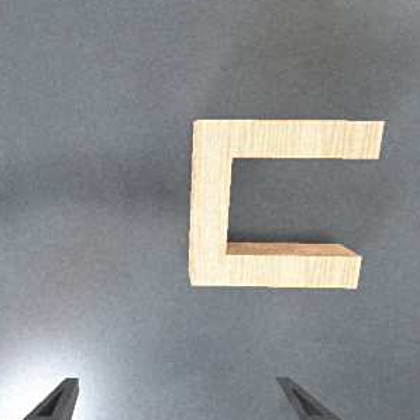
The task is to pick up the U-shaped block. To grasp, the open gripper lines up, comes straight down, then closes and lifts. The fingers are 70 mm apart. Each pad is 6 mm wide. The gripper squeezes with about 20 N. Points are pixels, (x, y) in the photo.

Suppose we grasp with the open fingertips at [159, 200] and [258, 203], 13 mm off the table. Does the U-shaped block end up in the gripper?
Yes
